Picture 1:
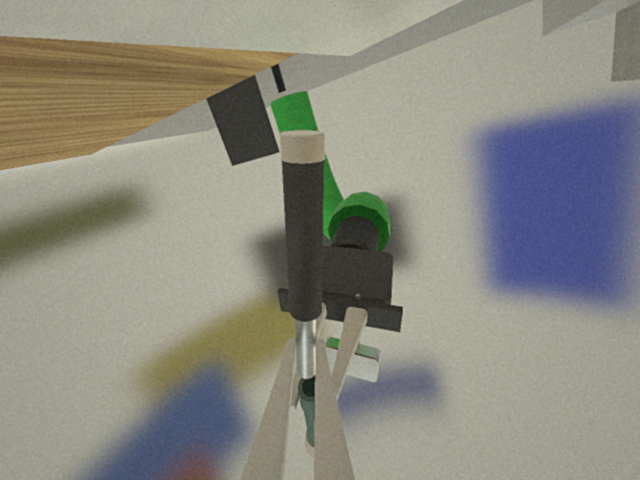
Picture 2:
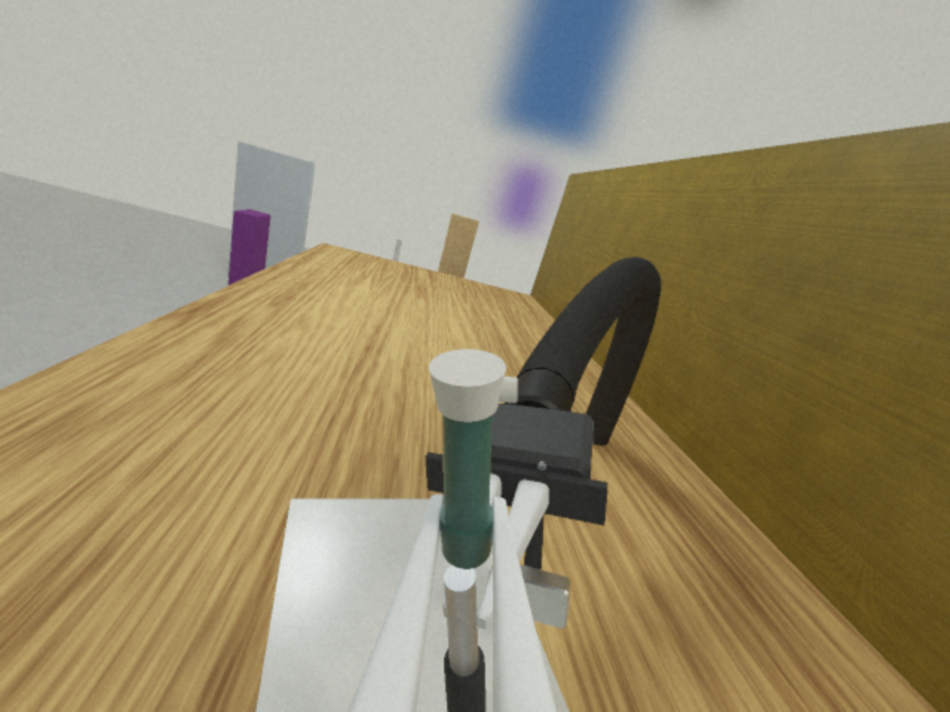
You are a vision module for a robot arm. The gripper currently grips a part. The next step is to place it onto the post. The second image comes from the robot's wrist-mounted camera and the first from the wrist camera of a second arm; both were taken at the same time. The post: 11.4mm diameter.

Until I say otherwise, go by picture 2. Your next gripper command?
Swing the part's back end 6° farther from the camera, pivoting on its leading end. Move the part 2.9 mm left and 0.6 mm farther from the camera. Then slide it straight on.
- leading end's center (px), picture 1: (312, 386)
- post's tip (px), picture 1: (306, 369)
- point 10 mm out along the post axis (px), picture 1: (307, 380)
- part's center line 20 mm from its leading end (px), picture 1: (314, 404)
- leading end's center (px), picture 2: (466, 546)
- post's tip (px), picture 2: (459, 576)
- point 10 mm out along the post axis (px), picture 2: (458, 554)
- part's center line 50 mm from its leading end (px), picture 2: (467, 427)
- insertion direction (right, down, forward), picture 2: [0.03, 0.95, 0.32]
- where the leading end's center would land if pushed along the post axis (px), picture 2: (467, 577)
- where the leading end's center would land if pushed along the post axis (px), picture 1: (312, 370)

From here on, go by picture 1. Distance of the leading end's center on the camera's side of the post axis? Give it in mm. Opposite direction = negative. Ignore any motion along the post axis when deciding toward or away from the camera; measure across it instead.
0.6

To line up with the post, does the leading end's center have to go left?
yes

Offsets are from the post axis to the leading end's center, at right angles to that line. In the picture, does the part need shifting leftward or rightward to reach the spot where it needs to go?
It needs shifting leftward.
